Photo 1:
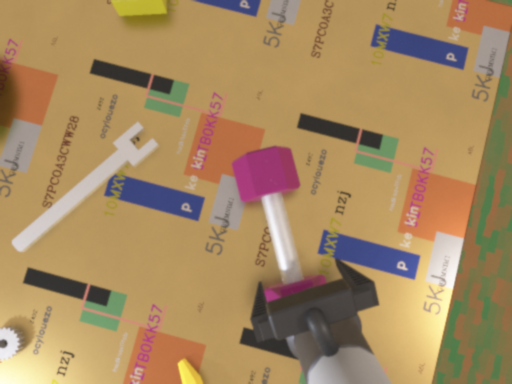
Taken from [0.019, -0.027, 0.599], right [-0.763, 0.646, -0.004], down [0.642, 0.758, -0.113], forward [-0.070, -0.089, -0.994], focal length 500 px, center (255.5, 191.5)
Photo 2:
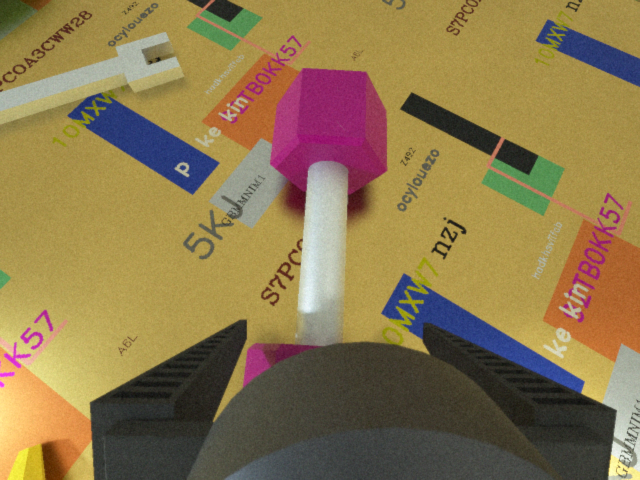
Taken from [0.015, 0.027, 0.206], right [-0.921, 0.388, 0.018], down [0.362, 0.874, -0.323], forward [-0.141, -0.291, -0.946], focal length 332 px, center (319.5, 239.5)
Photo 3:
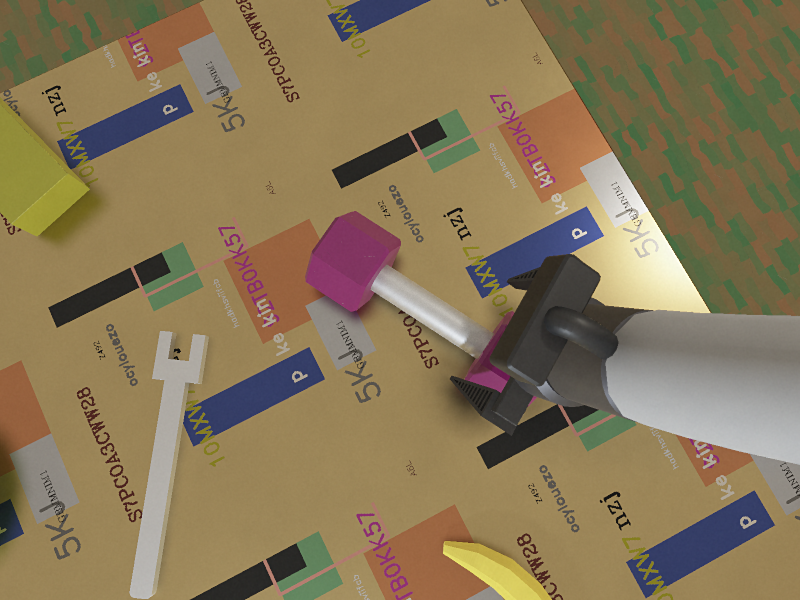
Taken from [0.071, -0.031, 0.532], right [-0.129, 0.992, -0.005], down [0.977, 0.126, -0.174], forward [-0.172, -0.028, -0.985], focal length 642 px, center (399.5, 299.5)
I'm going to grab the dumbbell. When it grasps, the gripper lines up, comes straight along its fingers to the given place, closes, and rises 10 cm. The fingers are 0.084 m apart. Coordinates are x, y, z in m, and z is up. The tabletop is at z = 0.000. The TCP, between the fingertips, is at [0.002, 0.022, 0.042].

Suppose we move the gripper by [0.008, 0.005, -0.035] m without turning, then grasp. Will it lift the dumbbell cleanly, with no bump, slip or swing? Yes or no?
No

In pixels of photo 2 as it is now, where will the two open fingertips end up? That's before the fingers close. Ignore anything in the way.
[249, 347] and [396, 349]
